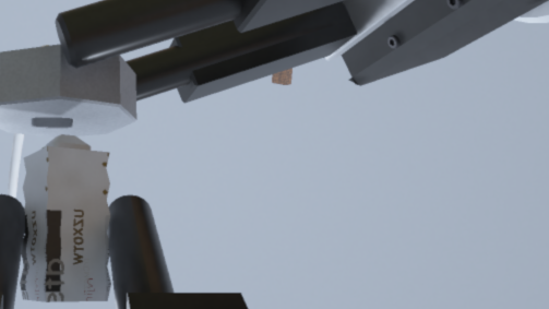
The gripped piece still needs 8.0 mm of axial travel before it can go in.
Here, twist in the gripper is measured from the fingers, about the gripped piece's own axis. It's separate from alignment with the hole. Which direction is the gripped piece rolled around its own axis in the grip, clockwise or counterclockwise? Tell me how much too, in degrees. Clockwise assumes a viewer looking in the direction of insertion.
Clockwise, 24°
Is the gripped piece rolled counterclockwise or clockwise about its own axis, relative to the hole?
Clockwise
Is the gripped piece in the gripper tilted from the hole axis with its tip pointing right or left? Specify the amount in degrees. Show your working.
Tip at (65, 136)
30 mm back along its center line: (64, 242)
If it were straight, that would be at (64, 242)
The difference has a component of 0.0 px left
At about 3.62 px/mm, that's 0.0 / 3.62 = 0.0 mm
Its back end leans asin(0.0 / 30) = 0° that way
So: 0°
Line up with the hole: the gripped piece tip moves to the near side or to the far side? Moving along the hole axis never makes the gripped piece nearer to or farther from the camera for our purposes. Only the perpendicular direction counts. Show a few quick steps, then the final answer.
Tip at (65, 136), hole at (52, 122)
Gap along the axis ≈ 8.0 mm
Pushed straight in, it lands at (65, 110)
Its miss has a component of 12.8 px to the near side
Scale that way ≈ 0.83 px/mm
Offset = 12.8 / 0.83 = 15.4 mm
So: Far side
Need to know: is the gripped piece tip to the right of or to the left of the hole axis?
Right
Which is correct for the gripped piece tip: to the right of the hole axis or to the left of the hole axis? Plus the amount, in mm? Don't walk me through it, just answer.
Right, 4.1 mm
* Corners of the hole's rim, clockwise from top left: (30, 117), (73, 118), (72, 128), (32, 127)
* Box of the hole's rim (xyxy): [30, 117, 73, 128]
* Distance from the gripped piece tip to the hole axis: 15.9 mm
